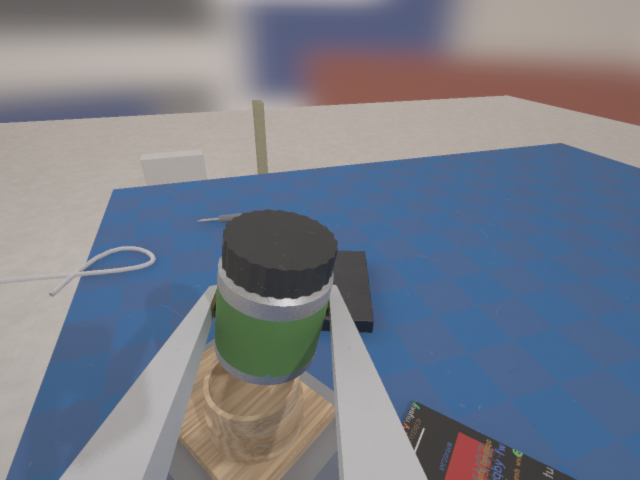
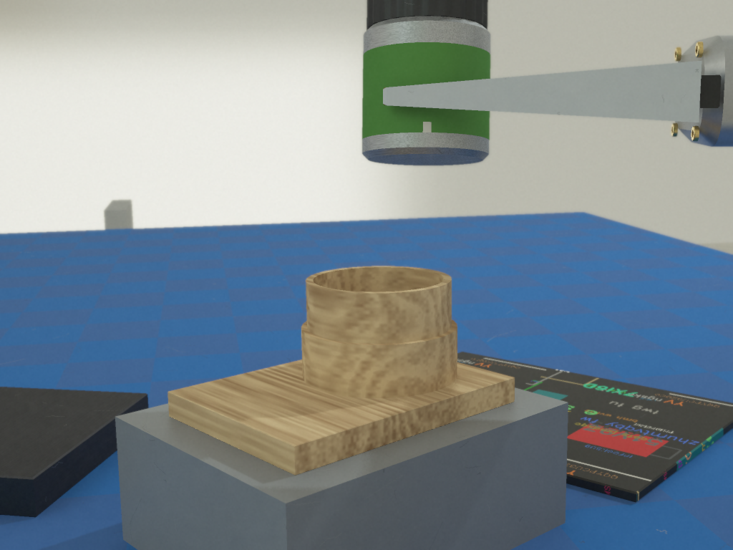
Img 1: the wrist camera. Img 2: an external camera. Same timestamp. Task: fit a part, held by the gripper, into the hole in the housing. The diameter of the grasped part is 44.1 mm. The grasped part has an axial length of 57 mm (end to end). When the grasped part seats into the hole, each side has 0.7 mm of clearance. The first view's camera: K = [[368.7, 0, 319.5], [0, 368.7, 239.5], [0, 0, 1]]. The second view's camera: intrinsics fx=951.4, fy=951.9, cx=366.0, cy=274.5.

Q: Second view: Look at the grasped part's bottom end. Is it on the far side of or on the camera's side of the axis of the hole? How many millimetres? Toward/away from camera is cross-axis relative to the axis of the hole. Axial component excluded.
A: 10 mm to the far side
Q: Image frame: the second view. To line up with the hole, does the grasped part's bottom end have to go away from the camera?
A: No
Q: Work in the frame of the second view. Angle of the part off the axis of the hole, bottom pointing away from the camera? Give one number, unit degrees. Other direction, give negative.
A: -9.6
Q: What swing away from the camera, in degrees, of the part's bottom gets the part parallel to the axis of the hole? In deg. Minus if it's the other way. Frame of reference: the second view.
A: 9.6
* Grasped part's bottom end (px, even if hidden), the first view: [265, 345]
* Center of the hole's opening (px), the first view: [252, 377]
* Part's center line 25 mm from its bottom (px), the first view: [272, 302]
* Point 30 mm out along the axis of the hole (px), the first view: [247, 336]
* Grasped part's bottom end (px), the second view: [425, 160]
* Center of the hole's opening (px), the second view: [378, 278]
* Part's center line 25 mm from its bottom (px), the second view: [426, 88]
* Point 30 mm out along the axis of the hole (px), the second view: [377, 192]
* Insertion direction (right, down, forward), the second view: [0.01, 0.98, 0.18]
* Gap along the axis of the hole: 40 mm
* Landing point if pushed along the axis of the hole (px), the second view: [425, 273]
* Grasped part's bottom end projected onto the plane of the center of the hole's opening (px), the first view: [270, 402]
